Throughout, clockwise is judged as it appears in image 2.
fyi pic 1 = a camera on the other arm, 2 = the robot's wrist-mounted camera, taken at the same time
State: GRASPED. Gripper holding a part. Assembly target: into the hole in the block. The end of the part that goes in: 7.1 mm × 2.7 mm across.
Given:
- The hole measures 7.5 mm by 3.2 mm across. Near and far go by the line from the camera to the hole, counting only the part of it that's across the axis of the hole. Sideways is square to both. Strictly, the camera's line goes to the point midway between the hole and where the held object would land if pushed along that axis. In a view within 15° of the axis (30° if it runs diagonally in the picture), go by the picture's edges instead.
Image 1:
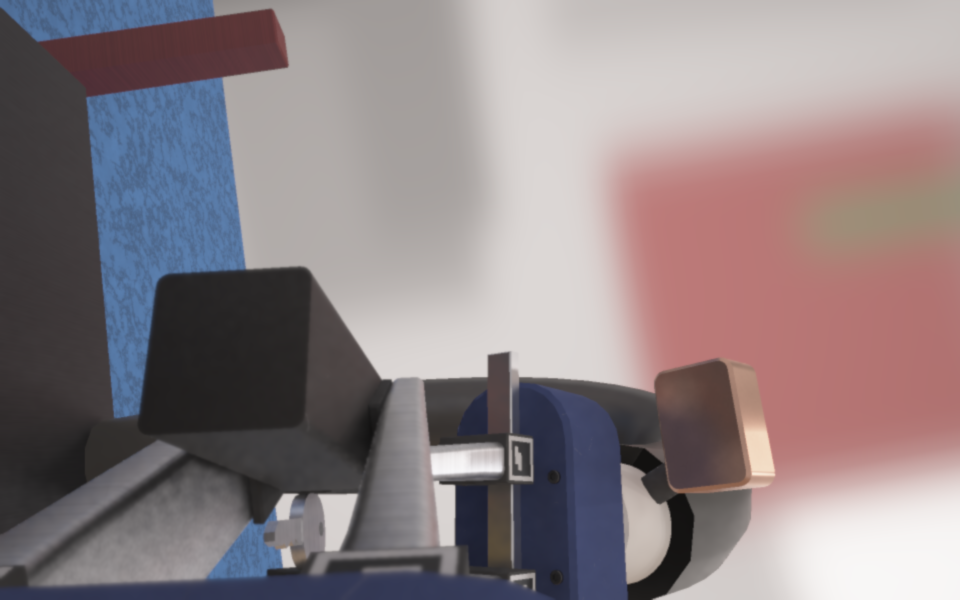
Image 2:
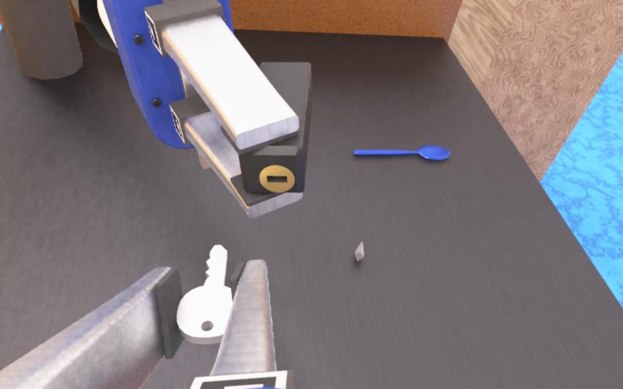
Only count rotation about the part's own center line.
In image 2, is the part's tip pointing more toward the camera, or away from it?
away
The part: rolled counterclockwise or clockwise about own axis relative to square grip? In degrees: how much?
clockwise, 6.1°
